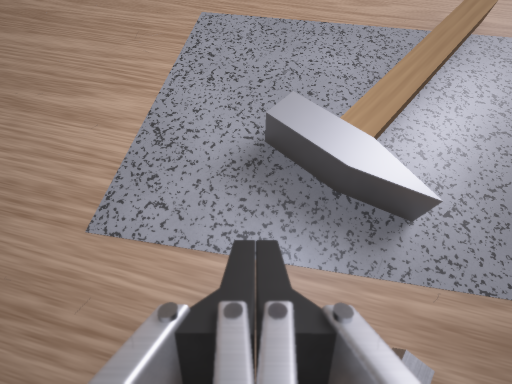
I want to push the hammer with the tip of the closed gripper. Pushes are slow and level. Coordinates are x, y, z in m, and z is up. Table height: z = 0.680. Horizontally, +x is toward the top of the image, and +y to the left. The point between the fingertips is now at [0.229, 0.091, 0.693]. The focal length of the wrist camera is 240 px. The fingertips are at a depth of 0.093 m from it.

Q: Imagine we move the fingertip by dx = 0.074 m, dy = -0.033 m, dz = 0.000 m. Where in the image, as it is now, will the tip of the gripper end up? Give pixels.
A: [316, 126]

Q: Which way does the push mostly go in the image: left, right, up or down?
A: up

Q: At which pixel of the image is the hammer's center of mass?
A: [346, 134]

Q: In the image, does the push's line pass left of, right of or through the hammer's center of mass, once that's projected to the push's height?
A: Left of it

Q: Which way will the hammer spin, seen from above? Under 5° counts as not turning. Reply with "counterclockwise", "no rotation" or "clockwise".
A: clockwise
